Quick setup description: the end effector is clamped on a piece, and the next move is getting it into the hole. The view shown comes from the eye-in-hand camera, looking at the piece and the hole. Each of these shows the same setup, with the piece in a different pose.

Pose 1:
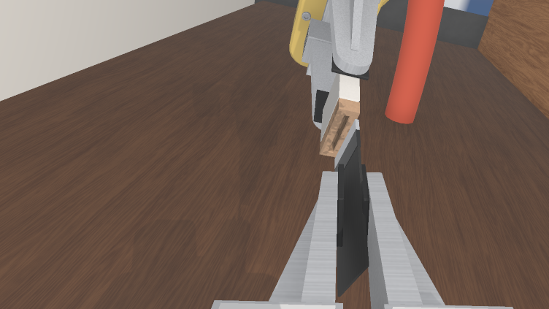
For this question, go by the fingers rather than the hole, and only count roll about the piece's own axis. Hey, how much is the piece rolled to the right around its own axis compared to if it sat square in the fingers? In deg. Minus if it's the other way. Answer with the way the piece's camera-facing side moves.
+17.2
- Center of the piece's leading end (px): (345, 140)

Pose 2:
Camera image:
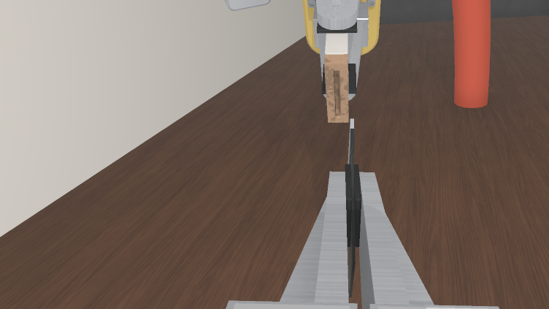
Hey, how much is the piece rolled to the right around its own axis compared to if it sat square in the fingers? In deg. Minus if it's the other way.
0.0
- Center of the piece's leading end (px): (350, 141)

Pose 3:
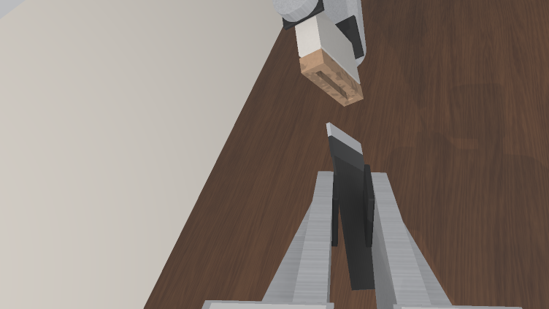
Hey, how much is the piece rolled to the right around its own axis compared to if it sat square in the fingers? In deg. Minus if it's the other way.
-29.7
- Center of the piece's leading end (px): (344, 134)

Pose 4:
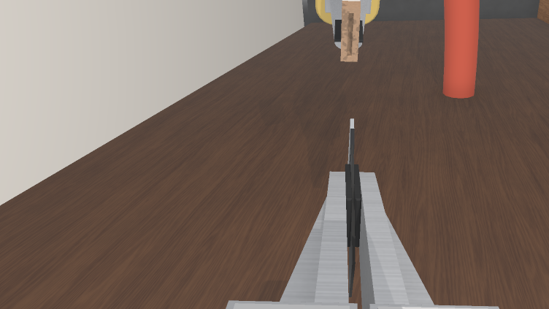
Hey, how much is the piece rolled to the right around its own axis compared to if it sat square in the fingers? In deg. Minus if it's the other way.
0.0
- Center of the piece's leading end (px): (350, 141)

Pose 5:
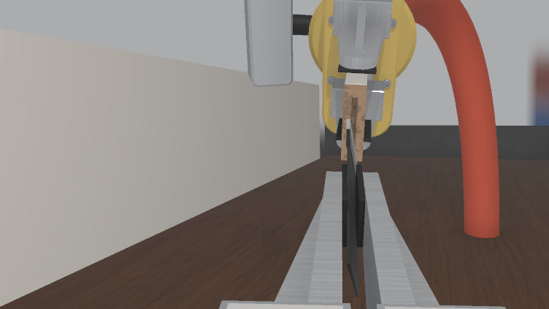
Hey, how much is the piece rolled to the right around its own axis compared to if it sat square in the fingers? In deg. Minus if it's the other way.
-8.5
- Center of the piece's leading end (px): (351, 141)

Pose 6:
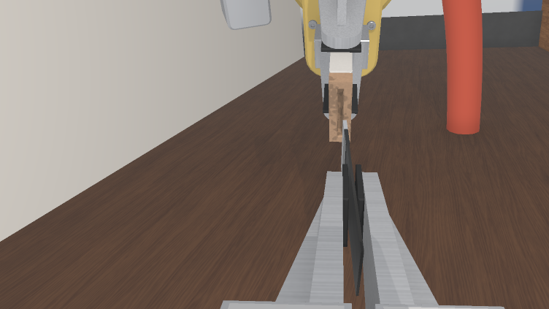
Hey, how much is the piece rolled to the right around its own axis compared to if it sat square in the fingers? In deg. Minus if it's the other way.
+0.4
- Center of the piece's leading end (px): (343, 144)

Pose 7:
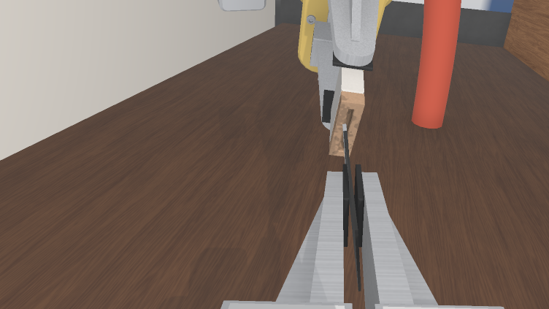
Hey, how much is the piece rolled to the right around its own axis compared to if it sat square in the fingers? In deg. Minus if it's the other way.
-4.7
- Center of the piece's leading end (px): (346, 150)

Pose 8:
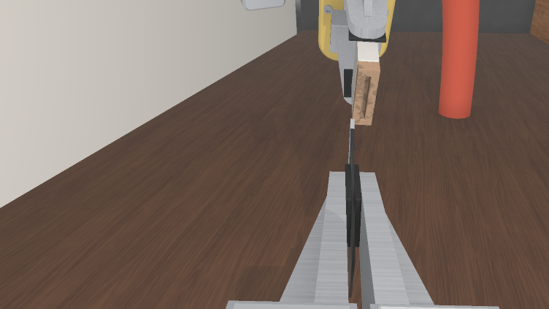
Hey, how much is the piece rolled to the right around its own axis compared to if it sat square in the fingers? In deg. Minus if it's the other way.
0.0
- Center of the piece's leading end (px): (351, 141)
